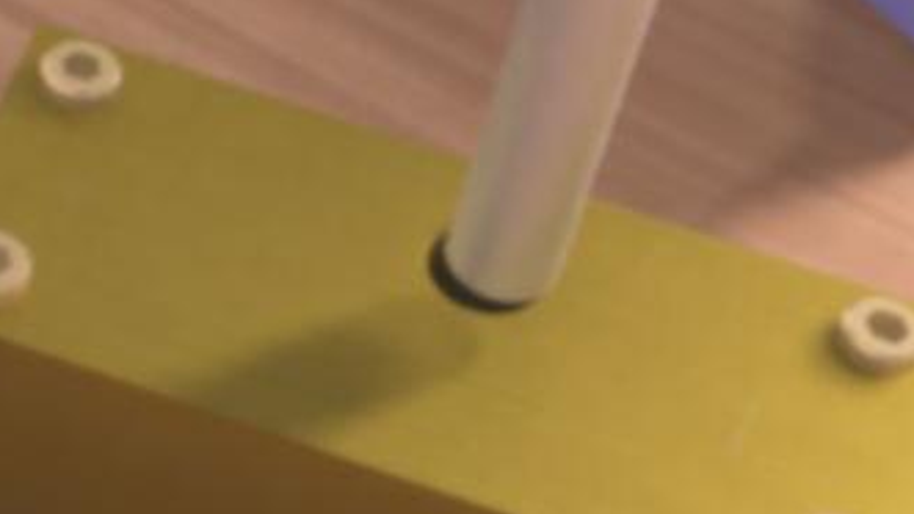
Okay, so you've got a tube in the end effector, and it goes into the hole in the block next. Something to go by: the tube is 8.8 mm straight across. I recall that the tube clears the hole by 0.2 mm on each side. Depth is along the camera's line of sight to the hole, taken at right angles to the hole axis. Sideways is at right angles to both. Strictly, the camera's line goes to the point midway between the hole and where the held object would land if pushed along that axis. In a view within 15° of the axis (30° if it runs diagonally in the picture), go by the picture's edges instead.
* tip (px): [502, 257]
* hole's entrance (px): [483, 266]
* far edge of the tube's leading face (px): [514, 218]
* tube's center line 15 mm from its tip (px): [545, 129]
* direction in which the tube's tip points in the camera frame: [-0.06, 0.73, 0.69]
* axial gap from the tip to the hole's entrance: 7.1 mm
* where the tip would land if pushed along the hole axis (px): [484, 315]
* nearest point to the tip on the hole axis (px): [501, 208]
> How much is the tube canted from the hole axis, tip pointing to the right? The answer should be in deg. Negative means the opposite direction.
-1
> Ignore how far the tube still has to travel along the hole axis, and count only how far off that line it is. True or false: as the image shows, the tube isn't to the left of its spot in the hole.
True
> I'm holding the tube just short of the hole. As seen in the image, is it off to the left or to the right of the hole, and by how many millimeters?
To the right, 1.2 mm
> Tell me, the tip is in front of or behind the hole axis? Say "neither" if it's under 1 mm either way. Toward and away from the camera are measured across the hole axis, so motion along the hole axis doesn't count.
in front
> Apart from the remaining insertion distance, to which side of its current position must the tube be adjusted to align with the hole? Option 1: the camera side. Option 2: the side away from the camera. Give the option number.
2
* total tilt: 1°
